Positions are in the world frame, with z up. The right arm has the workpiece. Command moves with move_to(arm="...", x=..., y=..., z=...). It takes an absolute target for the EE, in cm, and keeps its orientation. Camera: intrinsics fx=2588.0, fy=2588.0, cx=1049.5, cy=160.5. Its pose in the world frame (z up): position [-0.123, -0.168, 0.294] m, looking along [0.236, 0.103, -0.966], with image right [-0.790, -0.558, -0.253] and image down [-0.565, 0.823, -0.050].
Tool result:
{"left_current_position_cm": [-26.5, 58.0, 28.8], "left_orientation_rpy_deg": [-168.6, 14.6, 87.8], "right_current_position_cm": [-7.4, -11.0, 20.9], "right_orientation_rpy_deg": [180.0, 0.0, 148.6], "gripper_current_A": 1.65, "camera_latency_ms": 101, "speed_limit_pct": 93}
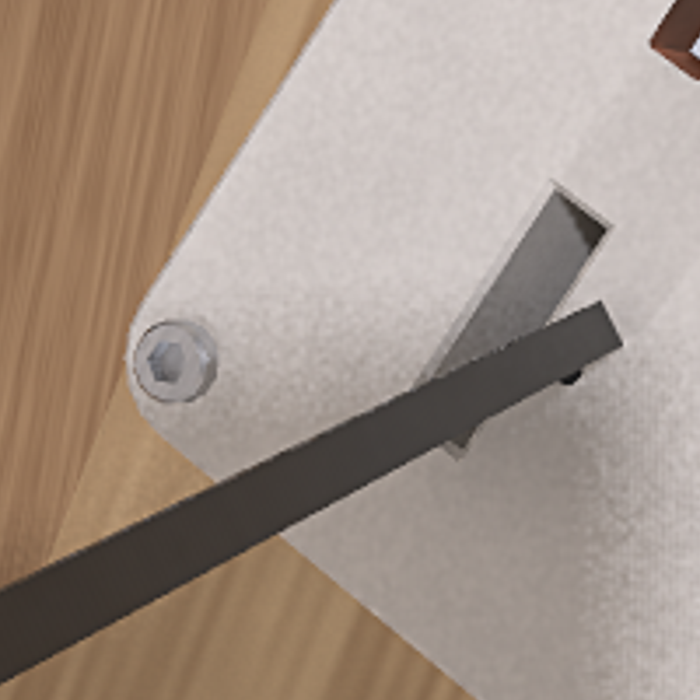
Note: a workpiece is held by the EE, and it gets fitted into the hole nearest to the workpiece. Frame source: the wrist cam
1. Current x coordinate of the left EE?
-26.5 cm

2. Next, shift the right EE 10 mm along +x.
move_to(arm="right", x=-6.4, y=-11.0, z=20.9)

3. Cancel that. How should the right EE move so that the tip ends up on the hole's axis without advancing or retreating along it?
move_to(arm="right", x=-7.1, y=-11.2, z=20.9)
